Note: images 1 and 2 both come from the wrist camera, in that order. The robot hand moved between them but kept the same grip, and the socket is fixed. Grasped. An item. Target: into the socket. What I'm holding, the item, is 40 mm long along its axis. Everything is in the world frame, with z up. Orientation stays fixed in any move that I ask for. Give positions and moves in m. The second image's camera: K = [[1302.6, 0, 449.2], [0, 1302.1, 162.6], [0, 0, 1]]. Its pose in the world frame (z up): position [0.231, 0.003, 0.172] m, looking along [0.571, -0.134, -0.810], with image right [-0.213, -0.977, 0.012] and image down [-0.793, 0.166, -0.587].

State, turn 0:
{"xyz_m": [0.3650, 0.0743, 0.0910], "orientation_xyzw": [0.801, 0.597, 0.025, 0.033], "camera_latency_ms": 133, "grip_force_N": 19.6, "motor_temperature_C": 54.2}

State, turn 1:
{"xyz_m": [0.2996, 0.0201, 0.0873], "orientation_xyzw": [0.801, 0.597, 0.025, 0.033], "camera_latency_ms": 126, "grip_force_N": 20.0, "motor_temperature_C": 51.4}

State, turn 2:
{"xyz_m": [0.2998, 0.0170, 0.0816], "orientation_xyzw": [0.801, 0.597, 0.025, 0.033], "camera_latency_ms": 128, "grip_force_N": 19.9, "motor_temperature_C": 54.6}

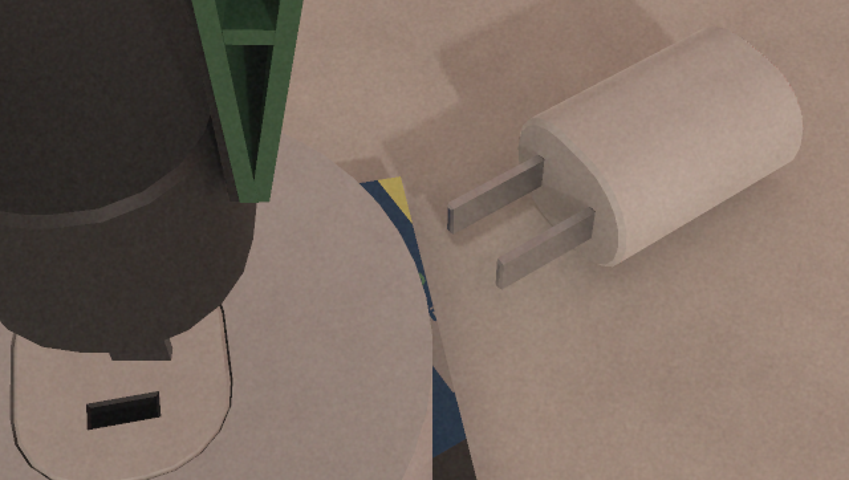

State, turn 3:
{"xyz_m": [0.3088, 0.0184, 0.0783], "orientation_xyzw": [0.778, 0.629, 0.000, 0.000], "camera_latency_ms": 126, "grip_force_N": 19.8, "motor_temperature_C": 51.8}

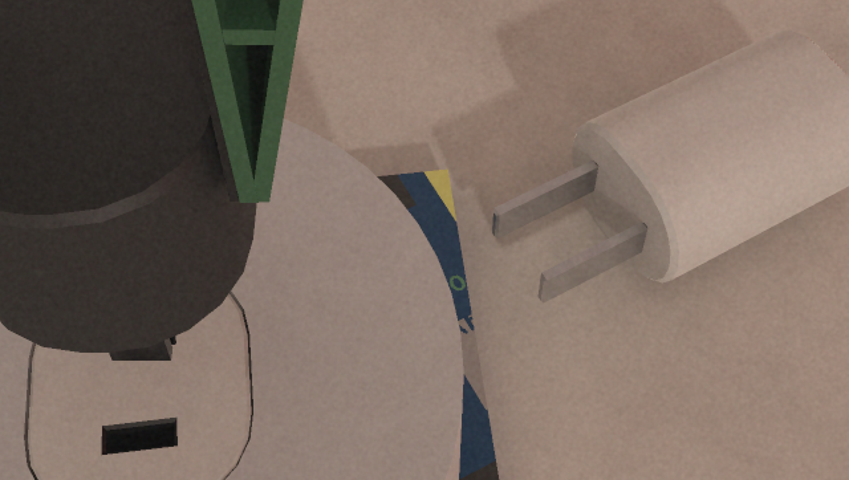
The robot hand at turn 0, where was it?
[0.3650, 0.0743, 0.0910]
